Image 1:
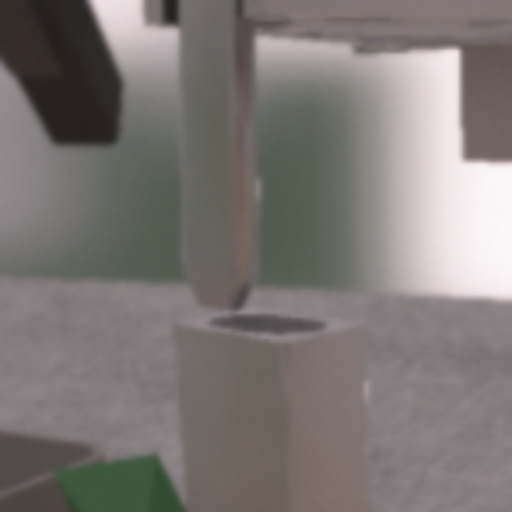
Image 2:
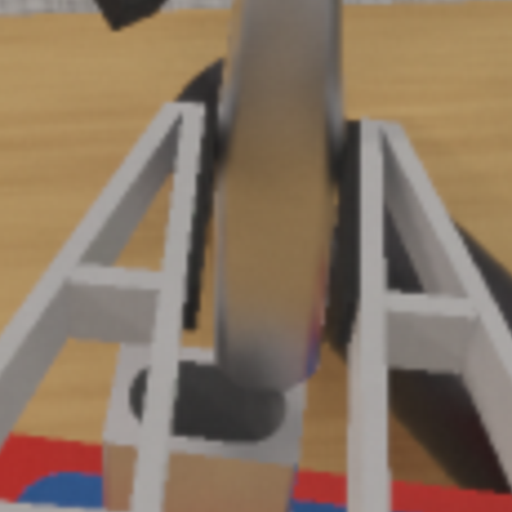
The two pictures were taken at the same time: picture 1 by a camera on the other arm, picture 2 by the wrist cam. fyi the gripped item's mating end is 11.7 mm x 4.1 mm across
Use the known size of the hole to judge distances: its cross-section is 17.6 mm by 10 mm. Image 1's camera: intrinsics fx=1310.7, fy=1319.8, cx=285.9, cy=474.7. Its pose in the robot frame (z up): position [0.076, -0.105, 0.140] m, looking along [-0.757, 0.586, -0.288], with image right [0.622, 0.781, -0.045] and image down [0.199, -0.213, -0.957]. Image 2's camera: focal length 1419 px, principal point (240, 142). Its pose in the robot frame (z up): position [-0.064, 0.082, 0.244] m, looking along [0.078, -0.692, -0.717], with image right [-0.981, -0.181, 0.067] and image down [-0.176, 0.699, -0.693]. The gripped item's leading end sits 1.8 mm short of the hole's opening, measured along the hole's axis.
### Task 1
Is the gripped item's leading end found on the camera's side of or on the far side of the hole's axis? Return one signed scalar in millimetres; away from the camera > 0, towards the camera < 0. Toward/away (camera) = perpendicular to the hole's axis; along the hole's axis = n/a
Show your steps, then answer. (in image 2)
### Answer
Image 2: bottom at (264, 380), hole at (207, 400)
Image 1: bottom at (220, 307), hole at (266, 323)
Let g be the gap along the axis, d the offset away from image 2's camera, and s the offset to the right in image 2
s ≈ 6.1 mm
In image 2 it looks 2.8 mm out along the axis: 0.56 g + 0.83 d - 0.03 s = 2.8
In image 1 it looks 2.3 mm out along the axis: 0.98 g - 0.12 d + 0.13 s = 2.3
Solving: g = 1.8 mm, d = 2.4 mm
=> 2.4

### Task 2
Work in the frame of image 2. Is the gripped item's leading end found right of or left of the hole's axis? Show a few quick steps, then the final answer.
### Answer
Bottom at (264, 380), hole at (207, 400)
Gap along the axis ≈ 1.8 mm
Pushed straight in, it lands at (263, 389)
Its miss has a component of 54.4 px right
Scale that way ≈ 8.98 px/mm
Offset = 54.4 / 8.98 = 6.1 mm
=> right

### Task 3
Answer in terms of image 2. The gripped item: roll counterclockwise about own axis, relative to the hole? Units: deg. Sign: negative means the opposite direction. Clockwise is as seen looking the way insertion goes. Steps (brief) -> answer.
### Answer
Across its bottom, its midline runs from (233, 378) to (296, 382)
Matched to the hole, that would run from (233, 377) to (296, 383)
So it's rolled about 2° counterclockwise
=> 2

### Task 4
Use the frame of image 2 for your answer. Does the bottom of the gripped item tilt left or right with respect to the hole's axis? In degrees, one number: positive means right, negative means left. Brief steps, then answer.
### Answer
Bottom at (264, 380)
50 mm back along its center line: (284, 53)
If it were straight, that would be at (311, 46)
The difference has a component of 25.6 px left
At about 11.7 px/mm, that's 25.6 / 11.7 = 2.2 mm
Its top leans asin(2.2 / 50) = 3° that way, so its bottom points right
=> 3

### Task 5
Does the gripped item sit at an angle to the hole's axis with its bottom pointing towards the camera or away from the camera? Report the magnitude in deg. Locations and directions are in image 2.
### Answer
away, 1 degree

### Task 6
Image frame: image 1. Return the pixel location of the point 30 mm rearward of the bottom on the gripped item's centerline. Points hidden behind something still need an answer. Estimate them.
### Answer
(217, 56)

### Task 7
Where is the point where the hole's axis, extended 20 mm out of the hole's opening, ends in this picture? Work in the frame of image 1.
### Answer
(258, 158)

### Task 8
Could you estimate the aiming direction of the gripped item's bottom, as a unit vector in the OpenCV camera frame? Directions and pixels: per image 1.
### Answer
[0.00, 0.95, 0.30]

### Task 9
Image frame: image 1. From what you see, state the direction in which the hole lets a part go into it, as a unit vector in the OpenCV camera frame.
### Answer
[0.04, 0.96, 0.29]

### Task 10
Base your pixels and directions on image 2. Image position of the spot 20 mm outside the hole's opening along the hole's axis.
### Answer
(217, 289)

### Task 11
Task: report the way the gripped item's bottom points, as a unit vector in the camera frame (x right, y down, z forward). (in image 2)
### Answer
[-0.02, 0.68, 0.73]

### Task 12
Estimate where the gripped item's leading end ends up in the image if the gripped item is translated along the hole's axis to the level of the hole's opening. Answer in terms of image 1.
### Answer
(221, 321)
